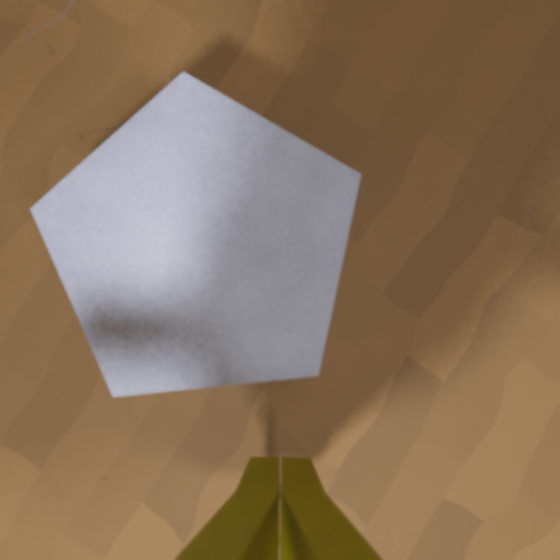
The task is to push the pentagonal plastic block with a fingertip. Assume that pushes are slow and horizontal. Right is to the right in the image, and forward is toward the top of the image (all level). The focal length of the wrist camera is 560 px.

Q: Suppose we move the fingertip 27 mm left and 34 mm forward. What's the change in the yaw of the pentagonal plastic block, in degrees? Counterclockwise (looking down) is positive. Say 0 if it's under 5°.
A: -18

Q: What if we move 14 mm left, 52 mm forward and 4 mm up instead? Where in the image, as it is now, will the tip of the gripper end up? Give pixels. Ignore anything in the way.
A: (218, 271)

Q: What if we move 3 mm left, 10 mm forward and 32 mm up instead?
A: (264, 501)

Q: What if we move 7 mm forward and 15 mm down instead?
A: (280, 444)

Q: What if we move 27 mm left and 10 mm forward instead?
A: (167, 447)
